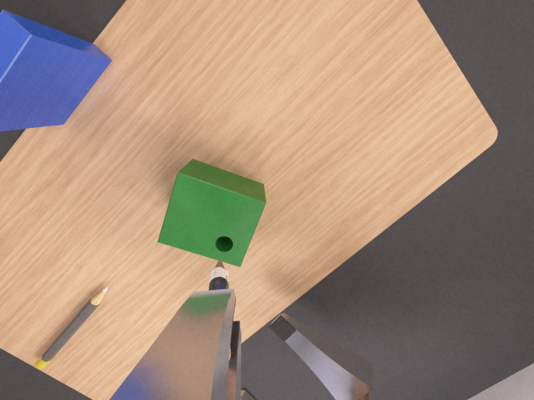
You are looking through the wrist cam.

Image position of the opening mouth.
[224, 244]
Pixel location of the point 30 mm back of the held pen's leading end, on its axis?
[219, 280]
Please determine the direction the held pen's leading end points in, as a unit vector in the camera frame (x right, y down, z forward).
[-0.15, -0.19, 0.97]
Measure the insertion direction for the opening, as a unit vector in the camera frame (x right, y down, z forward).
[-0.05, -0.33, 0.94]
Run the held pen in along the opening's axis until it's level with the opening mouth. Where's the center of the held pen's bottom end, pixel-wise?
[223, 243]
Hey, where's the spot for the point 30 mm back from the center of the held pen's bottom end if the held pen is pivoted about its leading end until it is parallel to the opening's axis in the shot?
[214, 286]
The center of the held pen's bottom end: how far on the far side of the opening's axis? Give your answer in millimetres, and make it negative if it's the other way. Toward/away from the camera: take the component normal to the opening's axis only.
-0.7
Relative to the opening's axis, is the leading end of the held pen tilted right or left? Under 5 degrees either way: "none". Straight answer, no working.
none
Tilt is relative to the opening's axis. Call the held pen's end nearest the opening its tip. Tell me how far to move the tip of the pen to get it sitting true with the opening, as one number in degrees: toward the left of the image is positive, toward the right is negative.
-4°
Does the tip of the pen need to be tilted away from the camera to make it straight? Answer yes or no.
no
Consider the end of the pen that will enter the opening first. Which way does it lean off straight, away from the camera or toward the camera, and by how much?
Away from the camera, 9°
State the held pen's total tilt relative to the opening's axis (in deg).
10 degrees
